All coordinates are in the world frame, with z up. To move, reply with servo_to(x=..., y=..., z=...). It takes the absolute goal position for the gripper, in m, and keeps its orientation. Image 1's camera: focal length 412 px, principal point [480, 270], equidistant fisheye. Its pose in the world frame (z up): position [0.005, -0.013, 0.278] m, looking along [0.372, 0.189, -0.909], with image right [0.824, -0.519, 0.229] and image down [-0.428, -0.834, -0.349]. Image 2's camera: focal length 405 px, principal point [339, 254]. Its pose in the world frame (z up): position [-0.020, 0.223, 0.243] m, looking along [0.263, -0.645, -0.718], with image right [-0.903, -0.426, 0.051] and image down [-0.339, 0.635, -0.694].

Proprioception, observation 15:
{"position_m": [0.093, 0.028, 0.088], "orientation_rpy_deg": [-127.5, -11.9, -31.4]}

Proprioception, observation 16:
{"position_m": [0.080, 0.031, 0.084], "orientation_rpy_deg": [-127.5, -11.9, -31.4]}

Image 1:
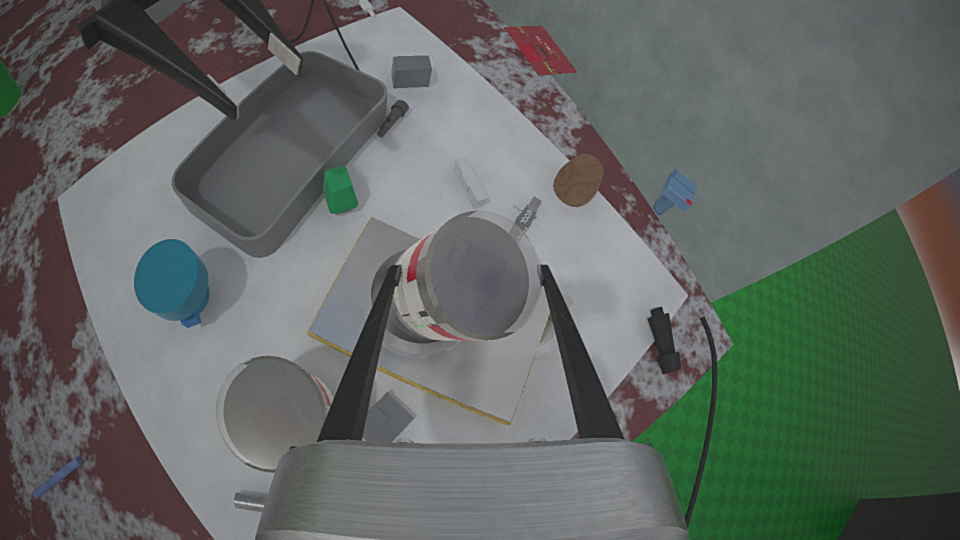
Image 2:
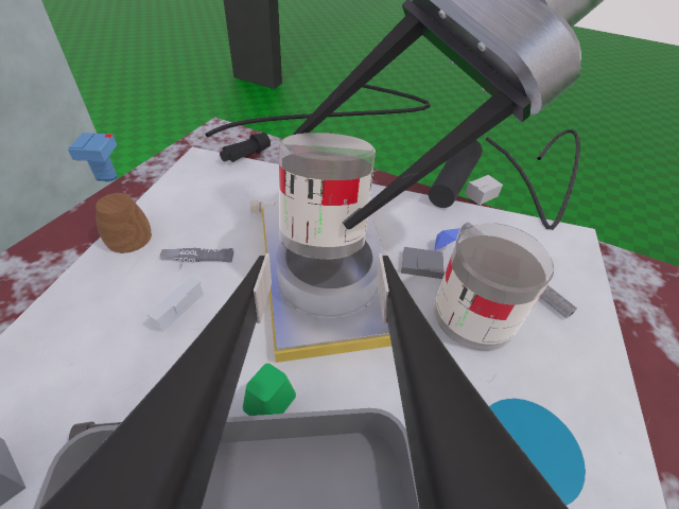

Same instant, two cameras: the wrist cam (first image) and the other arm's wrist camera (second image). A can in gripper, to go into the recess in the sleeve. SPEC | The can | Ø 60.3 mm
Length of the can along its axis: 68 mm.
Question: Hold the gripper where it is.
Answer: servo_to(x=0.080, y=0.031, z=0.084)

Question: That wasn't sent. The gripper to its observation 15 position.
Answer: servo_to(x=0.093, y=0.028, z=0.088)
